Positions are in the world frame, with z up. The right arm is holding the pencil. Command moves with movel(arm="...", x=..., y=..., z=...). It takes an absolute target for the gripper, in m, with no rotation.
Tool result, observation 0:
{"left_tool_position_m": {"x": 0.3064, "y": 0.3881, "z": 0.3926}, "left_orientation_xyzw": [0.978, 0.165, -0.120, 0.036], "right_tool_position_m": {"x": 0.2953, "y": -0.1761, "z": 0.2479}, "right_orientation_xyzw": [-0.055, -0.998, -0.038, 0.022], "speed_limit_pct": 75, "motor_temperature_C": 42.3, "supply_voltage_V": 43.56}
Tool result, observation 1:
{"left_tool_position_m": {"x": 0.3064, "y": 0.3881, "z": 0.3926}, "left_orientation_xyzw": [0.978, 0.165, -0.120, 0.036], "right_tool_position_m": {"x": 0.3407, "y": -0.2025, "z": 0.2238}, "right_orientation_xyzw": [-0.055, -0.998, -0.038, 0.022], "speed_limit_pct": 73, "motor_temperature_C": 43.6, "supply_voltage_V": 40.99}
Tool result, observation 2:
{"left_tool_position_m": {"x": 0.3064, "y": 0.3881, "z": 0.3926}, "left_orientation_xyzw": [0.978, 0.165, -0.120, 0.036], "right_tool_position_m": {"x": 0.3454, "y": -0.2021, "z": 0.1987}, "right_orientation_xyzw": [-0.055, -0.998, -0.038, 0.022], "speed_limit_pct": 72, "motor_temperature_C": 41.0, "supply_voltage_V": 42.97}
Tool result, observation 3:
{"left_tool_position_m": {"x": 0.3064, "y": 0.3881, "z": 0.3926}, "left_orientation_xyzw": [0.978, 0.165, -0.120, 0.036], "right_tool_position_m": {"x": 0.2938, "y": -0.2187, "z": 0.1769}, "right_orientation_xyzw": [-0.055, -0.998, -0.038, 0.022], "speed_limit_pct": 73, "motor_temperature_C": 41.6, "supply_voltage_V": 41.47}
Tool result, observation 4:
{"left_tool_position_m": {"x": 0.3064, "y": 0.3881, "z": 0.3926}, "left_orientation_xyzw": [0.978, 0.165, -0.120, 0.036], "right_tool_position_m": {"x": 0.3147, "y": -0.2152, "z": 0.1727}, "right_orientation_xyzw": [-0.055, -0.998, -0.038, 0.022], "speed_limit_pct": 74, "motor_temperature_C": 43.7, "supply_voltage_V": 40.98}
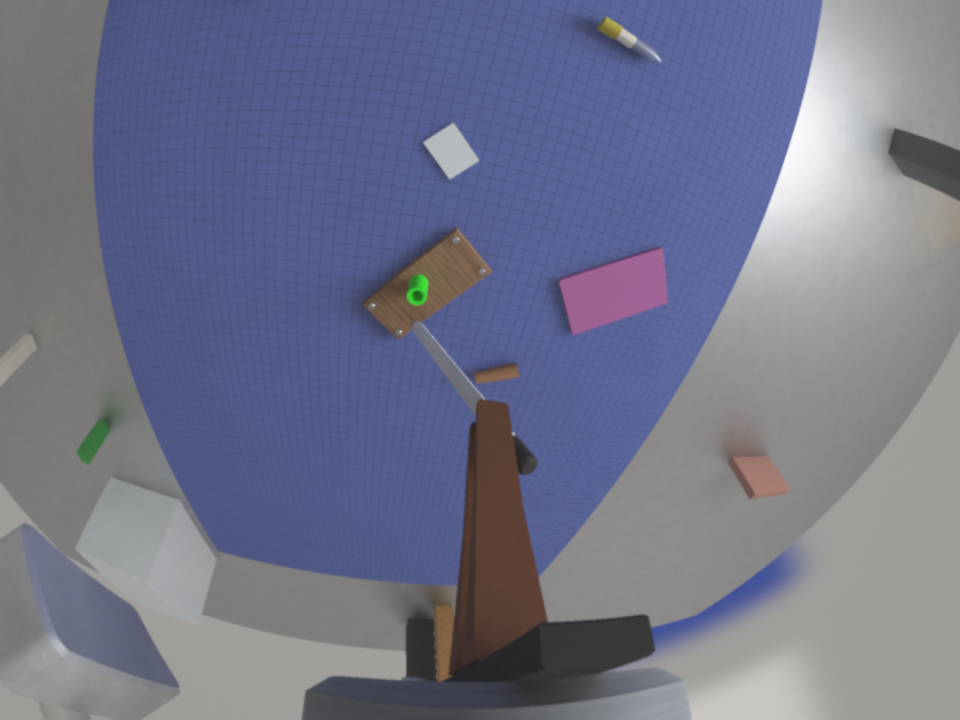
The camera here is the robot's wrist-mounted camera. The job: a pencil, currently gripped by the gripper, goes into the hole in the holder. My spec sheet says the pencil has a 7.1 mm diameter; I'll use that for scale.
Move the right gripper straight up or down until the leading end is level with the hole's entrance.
movel(arm="right", x=0.3147, y=-0.2152, z=0.1319)
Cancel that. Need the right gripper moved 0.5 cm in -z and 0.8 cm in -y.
movel(arm="right", x=0.3147, y=-0.2232, z=0.1677)
